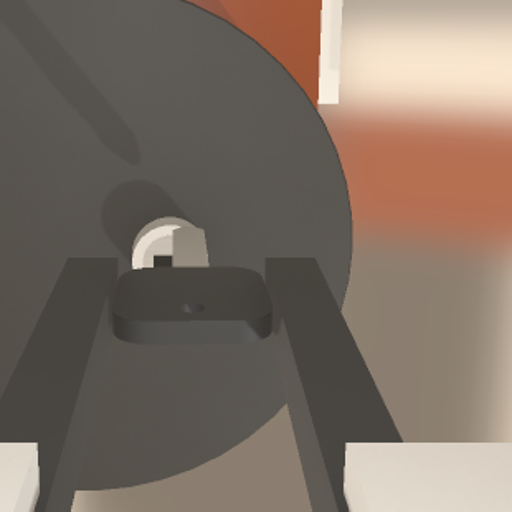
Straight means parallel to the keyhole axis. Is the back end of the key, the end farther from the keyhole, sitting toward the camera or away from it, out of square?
Toward the camera

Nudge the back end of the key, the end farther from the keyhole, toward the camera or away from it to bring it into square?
Away from it

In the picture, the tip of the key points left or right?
right

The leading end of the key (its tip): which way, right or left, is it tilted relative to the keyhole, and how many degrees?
Right, 2°

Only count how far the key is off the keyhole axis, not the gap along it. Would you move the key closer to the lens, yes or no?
No

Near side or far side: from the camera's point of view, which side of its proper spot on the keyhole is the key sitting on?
Near side

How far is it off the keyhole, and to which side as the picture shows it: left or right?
5.2 mm to the right
